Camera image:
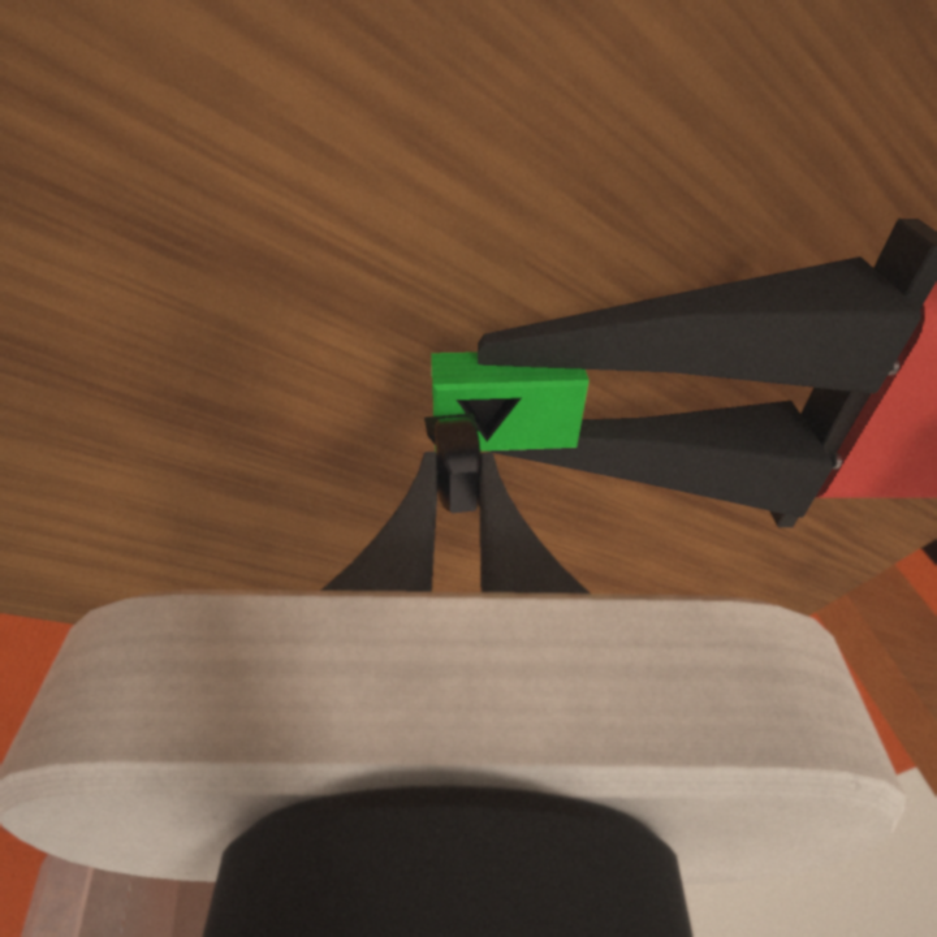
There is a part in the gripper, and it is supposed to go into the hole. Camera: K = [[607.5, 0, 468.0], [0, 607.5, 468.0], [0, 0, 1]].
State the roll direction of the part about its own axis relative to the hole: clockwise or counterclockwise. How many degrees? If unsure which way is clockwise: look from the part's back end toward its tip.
0 degrees
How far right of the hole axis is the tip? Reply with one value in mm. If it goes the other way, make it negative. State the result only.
-11.0
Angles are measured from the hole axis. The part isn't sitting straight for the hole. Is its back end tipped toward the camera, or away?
Toward
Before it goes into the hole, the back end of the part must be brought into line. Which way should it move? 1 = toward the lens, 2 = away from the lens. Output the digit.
2
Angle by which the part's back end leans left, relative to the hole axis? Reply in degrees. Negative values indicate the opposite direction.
-5
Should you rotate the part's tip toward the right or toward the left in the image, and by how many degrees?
Toward the right, 5°
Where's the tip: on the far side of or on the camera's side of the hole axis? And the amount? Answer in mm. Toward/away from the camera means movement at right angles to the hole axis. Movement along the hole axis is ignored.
1.1 mm to the camera's side
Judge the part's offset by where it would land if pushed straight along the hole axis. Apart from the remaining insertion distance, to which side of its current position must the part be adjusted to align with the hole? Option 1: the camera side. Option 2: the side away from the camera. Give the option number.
2
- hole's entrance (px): [488, 413]
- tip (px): [448, 425]
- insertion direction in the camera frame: [-0.07, -0.69, 0.72]
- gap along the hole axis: 4.4 mm
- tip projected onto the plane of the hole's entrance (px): [447, 415]
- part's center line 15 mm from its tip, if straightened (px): [451, 464]
